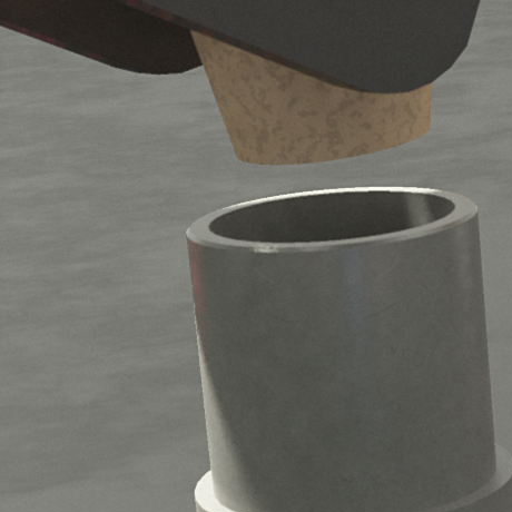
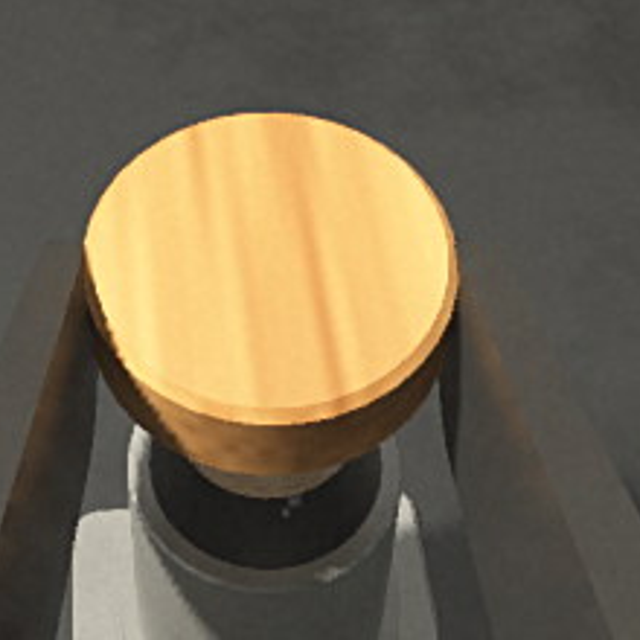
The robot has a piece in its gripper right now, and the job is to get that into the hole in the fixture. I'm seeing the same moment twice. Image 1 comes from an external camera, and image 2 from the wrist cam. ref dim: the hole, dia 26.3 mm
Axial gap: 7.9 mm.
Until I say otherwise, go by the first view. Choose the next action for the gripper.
Swing the piece's top 4 deg right, pivoting on its bottom. Shift the piece 1 mm left and 1 mm to the near side. Then push it straight in.

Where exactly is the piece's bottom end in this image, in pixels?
(333, 140)

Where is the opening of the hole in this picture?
(332, 215)

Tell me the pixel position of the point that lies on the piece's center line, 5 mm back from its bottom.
(326, 94)

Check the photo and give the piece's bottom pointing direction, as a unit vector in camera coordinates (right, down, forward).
[0.13, 0.95, 0.27]

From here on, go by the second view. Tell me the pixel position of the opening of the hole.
(265, 457)

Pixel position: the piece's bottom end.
(267, 407)

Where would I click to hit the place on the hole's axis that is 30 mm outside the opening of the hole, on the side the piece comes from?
(272, 284)

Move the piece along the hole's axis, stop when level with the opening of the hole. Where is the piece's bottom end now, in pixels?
(265, 449)

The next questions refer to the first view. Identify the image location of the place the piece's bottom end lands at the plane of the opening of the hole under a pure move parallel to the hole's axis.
(339, 213)
